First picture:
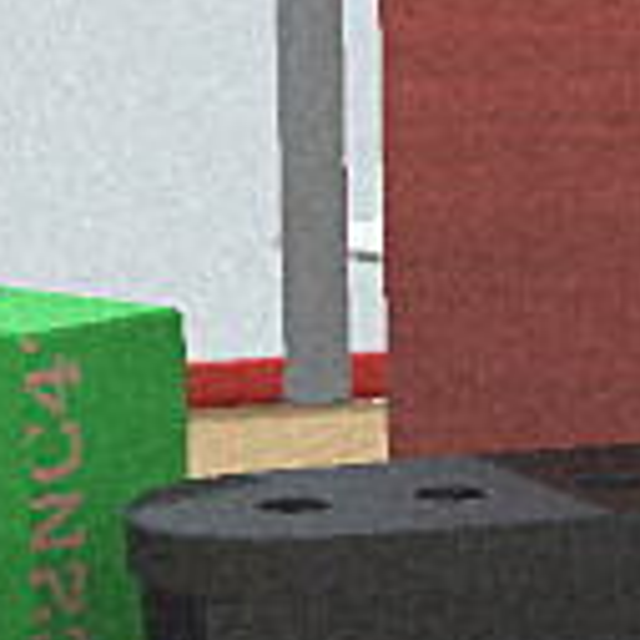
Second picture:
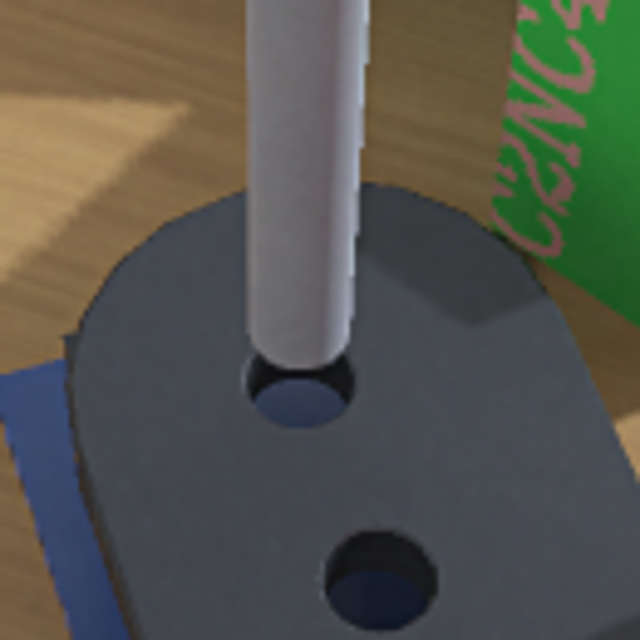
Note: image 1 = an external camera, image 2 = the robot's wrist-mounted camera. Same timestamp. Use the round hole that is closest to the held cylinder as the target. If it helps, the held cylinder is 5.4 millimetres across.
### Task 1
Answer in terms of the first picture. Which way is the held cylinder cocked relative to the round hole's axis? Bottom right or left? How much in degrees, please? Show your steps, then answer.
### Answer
Bottom at (318, 401)
30 mm back along its center line: (309, 27)
If it were straight, that would be at (309, 27)
The difference has a component of 0.0 px left
At about 12.62 px/mm, that's 0.0 / 12.62 = 0.0 mm
Its back end leans asin(0.0 / 30) = 0° that way
=> 0 degrees

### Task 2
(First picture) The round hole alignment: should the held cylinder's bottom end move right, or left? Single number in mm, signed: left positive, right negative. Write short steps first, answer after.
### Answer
Bottom at (318, 401), round hole at (295, 505)
Gap along the axis ≈ 8.6 mm
Pushed straight in, it lands at (320, 505)
Its miss has a component of 25.5 px right
Scale that way ≈ 12.22 px/mm
Offset = 25.5 / 12.22 = 2.1 mm
=> +2.1
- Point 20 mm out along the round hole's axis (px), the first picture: (288, 261)
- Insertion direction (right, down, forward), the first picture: [0.04, 0.96, 0.27]
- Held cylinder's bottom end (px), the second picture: (299, 330)
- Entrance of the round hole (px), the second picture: (299, 379)
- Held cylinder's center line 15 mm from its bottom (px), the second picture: (303, 164)
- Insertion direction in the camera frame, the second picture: [-0.01, 0.50, 0.87]
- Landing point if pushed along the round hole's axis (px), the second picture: (297, 411)
